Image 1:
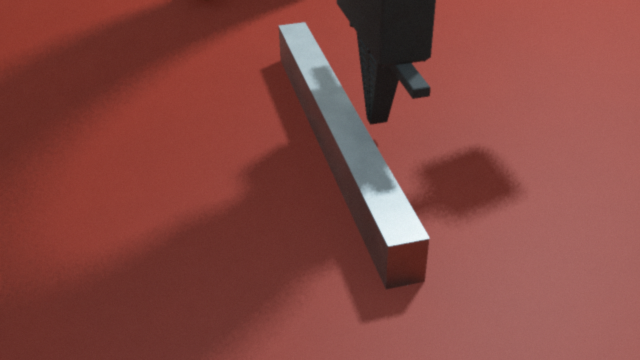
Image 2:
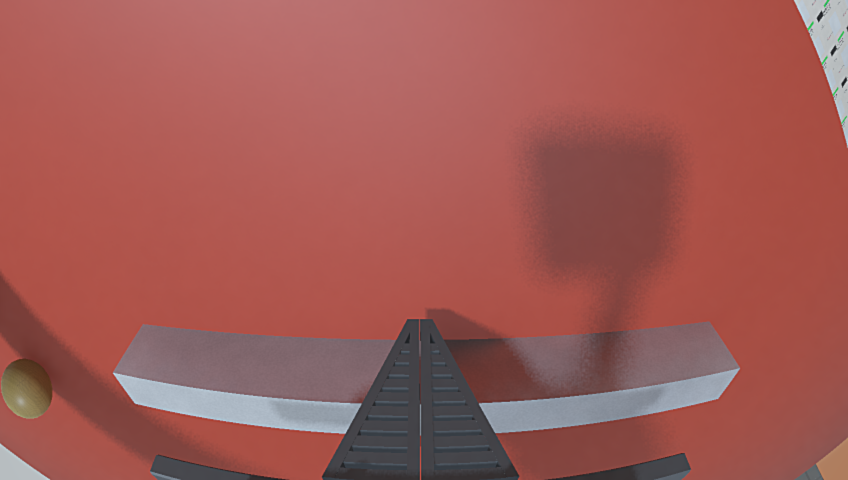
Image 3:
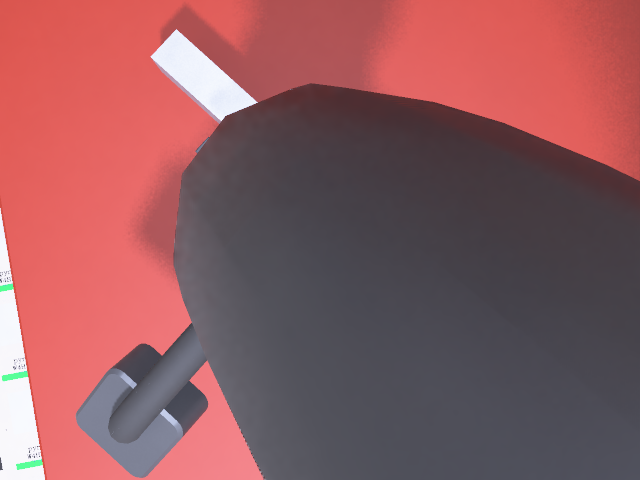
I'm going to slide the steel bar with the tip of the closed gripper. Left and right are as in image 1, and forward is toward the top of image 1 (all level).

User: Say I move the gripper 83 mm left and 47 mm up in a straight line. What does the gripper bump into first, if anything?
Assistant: The steel bar
